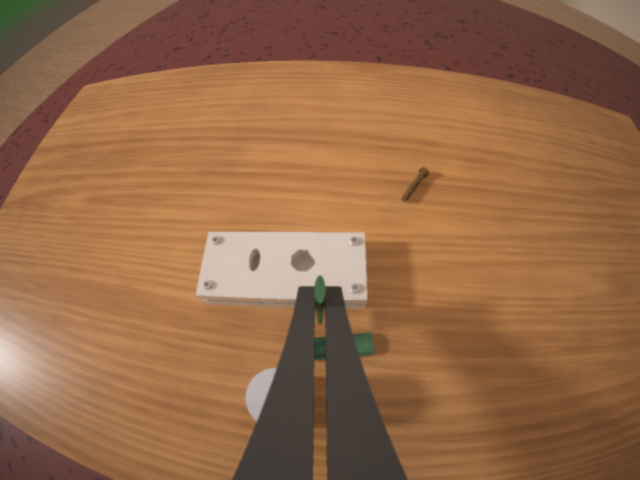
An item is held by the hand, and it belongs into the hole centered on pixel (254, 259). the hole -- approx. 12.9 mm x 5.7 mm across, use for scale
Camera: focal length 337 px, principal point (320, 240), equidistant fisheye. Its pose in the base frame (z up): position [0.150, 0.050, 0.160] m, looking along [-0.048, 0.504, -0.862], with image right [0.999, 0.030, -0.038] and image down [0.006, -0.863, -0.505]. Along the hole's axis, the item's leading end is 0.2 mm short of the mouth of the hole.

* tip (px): (320, 313)
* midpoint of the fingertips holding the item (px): (319, 292)
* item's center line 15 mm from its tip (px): (320, 302)
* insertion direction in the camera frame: [0.04, 0.50, 0.86]
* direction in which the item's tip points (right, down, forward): [0.00, 0.50, 0.86]
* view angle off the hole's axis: 30°
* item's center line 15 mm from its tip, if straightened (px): (318, 302)
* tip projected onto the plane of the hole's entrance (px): (320, 313)

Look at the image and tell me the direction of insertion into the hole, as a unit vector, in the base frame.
[0.00, 0.00, -1.00]

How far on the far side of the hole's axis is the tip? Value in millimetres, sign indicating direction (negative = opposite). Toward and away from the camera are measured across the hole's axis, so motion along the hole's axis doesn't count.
-37.4

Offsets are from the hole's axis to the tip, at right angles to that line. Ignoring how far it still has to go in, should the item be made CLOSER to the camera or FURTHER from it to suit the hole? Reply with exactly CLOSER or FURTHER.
FURTHER

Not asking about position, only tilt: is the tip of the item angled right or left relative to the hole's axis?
left

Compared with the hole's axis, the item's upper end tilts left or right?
right

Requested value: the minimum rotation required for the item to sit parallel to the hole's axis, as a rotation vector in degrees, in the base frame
[0, -2, 0]

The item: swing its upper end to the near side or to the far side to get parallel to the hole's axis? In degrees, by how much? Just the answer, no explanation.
far side, 1°

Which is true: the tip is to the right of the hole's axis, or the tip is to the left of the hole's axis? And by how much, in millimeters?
right, 21.4 mm

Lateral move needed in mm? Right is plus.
-21.4 mm

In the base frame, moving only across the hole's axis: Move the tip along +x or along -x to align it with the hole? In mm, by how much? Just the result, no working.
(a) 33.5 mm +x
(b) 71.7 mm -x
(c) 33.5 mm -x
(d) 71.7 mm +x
c
